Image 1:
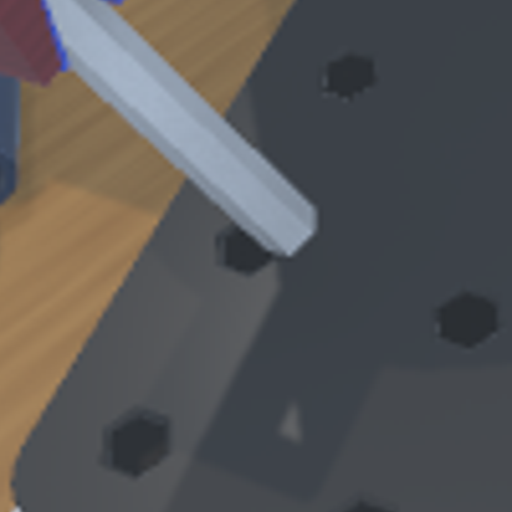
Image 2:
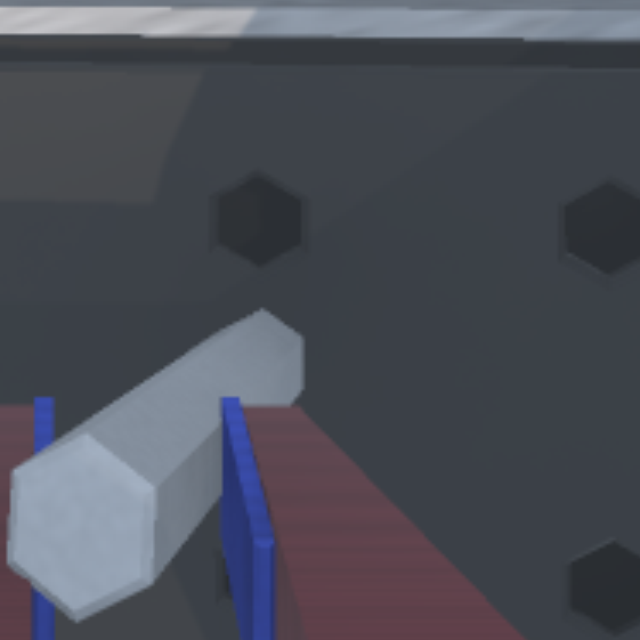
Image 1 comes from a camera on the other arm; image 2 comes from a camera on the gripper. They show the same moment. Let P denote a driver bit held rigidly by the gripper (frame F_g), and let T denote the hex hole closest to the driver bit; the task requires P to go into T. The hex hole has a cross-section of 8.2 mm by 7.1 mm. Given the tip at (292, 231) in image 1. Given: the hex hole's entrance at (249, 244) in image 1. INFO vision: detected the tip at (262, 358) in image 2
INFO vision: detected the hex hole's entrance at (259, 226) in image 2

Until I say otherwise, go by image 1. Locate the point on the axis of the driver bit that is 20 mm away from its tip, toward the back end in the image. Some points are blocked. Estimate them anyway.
(201, 144)
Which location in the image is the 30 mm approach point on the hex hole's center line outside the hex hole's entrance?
(189, 102)
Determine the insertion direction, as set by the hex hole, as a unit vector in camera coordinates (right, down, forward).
[0.19, 0.65, 0.73]
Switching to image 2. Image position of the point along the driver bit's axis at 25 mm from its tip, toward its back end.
(217, 400)
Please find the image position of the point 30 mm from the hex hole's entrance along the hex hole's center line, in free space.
(265, 390)
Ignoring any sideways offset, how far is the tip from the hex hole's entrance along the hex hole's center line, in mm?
7 mm
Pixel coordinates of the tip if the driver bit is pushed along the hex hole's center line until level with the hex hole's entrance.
(260, 320)
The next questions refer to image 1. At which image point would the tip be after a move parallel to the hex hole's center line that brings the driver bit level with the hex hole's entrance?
(304, 263)
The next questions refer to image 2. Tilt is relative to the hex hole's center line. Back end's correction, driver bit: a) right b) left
a
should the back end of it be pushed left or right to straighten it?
right
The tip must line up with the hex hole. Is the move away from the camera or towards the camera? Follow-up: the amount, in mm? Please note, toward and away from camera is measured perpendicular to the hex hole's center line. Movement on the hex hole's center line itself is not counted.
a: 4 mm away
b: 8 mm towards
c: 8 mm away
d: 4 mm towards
b
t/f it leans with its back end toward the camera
true
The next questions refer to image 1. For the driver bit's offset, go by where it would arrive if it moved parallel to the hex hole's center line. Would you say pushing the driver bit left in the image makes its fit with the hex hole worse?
No
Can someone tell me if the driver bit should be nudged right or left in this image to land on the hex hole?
It should be nudged left.
